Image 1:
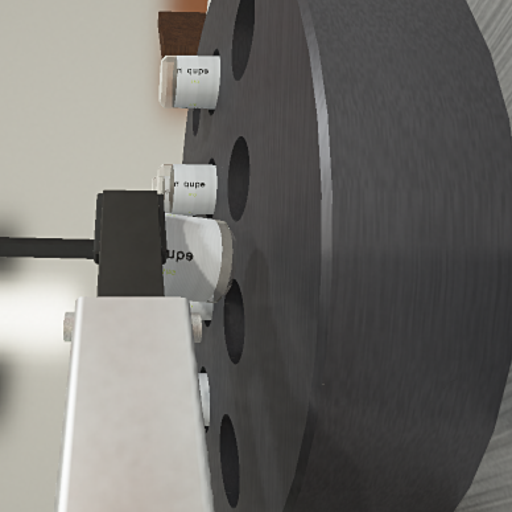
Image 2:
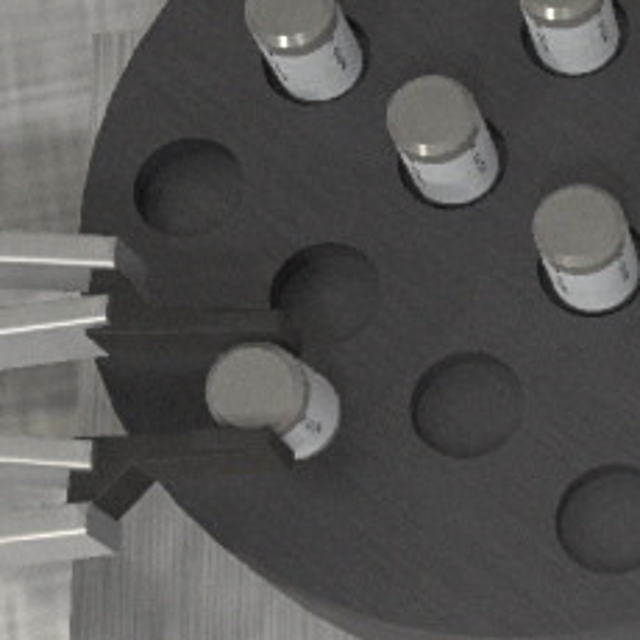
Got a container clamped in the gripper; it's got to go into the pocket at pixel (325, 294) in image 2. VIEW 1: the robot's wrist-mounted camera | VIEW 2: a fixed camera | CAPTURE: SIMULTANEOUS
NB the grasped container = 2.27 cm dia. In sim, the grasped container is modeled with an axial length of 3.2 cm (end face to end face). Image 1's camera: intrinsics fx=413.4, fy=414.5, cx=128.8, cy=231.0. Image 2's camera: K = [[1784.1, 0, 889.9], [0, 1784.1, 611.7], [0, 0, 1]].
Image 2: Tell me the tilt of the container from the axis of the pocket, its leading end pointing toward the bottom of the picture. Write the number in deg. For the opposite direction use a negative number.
-10
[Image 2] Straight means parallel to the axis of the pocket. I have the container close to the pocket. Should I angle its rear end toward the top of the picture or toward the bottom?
Top
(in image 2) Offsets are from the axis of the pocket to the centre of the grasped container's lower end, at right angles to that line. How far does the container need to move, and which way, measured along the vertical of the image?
37.6 mm toward the top
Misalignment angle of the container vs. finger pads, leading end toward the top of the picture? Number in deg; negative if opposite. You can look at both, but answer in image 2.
+10
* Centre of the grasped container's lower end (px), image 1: (223, 262)
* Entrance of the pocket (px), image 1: (233, 320)
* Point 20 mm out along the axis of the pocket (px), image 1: (175, 319)
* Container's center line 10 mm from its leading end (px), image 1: (188, 258)
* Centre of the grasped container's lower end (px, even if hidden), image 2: (298, 415)
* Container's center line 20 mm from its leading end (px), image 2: (269, 398)
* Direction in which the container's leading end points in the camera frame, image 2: [0.00, 0.09, 1.00]
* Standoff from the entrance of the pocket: 10.8 mm
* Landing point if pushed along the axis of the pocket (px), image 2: (312, 431)
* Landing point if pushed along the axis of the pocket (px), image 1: (262, 263)
